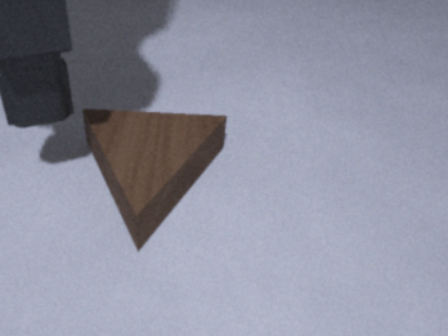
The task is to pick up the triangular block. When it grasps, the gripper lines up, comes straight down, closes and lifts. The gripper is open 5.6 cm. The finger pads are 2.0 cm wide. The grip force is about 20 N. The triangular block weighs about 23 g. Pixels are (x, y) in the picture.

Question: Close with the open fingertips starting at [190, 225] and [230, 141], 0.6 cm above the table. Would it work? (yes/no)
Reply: no
